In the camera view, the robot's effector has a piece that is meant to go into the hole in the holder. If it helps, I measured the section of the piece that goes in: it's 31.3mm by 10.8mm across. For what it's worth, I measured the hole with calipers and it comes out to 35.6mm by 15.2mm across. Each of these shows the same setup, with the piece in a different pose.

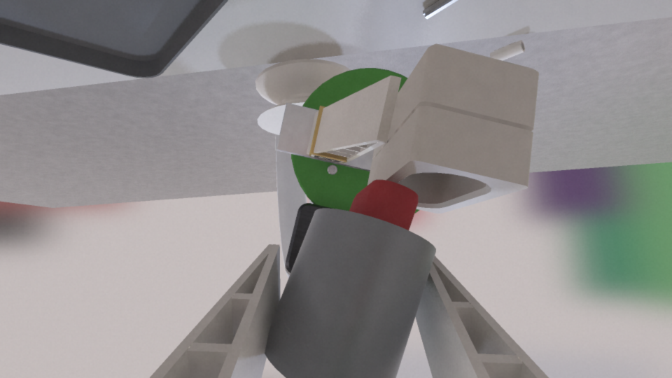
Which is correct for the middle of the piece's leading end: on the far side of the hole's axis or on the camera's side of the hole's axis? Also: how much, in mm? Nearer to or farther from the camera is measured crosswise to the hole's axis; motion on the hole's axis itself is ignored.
Far side, 2.1 mm
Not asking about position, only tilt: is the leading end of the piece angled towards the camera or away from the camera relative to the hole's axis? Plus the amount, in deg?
Away, 2°
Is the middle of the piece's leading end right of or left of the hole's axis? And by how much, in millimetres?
Left, 10.4 mm
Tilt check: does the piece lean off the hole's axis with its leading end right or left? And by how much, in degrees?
Right, 9°
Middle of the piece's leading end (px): [383, 195]

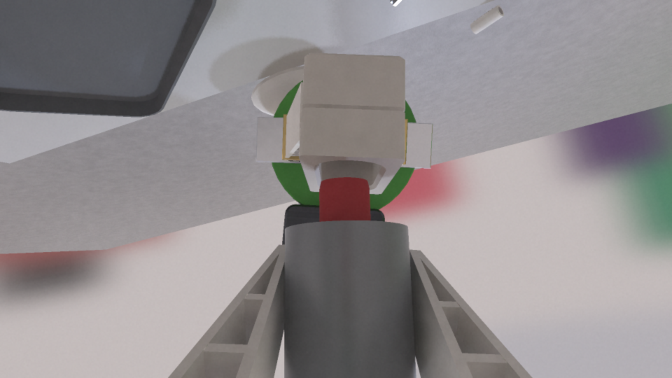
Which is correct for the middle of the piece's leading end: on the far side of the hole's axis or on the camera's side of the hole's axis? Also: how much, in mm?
Camera's side, 8.1 mm
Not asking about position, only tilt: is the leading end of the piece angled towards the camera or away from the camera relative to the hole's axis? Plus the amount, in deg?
0°
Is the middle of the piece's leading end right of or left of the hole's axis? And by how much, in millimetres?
Left, 0.6 mm
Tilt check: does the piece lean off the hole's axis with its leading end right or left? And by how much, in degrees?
Left, 3°
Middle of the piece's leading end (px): [345, 190]

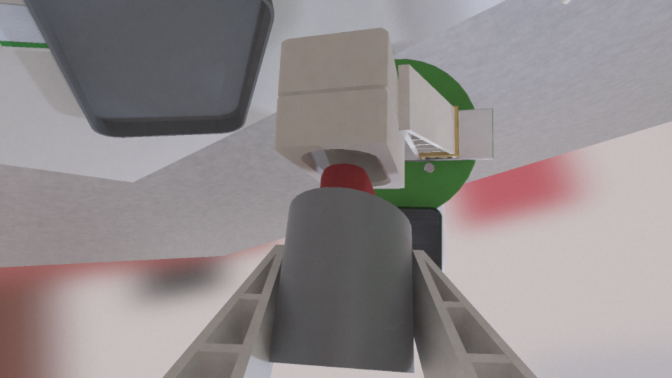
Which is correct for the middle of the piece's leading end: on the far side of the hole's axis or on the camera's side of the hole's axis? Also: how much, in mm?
Far side, 5.8 mm
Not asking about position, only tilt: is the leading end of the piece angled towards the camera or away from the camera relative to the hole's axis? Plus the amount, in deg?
Away, 14°
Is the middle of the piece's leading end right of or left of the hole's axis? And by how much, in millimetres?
Right, 1.0 mm
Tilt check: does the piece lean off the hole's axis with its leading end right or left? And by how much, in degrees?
Right, 1°
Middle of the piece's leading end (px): [354, 191]

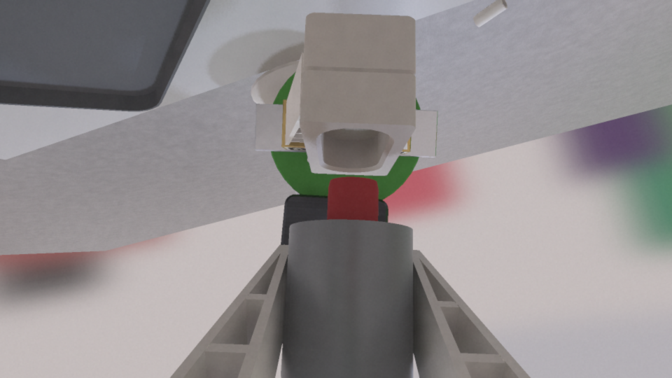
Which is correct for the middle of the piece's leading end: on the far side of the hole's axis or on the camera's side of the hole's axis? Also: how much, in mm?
0.0 mm
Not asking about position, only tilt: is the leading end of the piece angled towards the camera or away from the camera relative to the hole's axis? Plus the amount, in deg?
0°
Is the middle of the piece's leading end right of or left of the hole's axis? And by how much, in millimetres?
0.0 mm
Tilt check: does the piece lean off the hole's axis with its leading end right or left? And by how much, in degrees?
0°
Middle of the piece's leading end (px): [351, 190]

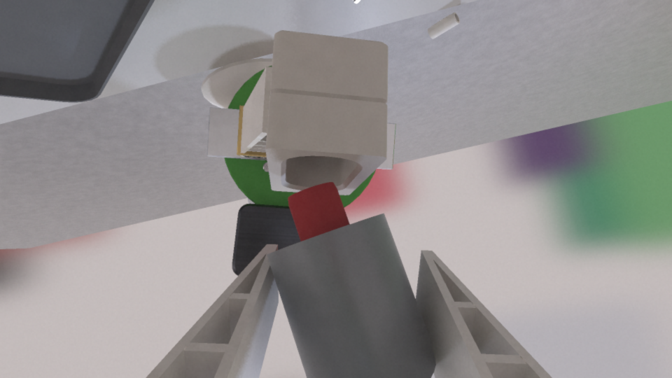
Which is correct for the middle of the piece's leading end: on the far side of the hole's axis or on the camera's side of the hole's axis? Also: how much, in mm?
Far side, 1.1 mm
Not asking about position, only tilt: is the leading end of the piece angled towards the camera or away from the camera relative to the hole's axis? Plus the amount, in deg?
Towards, 3°
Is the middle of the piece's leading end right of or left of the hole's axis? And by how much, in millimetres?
Left, 0.9 mm
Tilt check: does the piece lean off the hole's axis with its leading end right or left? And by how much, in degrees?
Left, 22°
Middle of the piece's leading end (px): [312, 195]
